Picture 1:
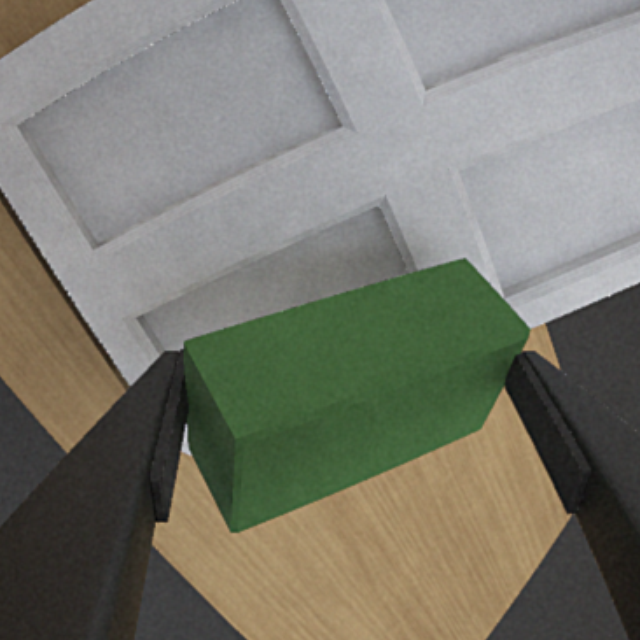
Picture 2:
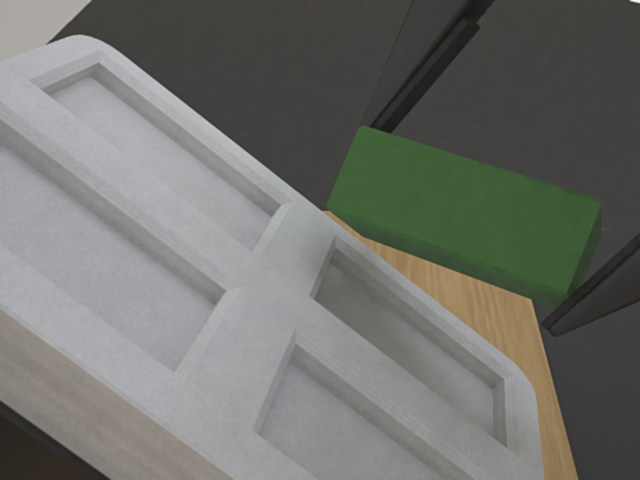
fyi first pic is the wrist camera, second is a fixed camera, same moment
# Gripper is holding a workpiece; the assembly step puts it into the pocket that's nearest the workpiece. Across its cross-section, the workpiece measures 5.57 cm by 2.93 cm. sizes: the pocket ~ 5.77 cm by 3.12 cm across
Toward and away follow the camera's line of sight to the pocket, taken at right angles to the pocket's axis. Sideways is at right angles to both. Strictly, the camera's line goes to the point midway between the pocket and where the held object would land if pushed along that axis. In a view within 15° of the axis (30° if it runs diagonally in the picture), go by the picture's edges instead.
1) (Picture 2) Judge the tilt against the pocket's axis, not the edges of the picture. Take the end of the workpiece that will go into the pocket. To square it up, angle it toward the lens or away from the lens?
Away from the lens
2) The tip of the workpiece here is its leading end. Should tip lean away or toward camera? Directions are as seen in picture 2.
away
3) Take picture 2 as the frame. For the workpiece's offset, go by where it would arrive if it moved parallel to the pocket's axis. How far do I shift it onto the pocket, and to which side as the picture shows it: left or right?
8 mm to the right
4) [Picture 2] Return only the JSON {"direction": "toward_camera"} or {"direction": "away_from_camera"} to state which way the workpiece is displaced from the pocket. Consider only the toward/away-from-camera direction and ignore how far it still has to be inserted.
{"direction": "toward_camera"}
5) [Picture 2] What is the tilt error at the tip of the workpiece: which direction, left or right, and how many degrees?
Right, 23°
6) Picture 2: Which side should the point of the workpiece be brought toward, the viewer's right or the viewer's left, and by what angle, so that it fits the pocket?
The viewer's left, 23°
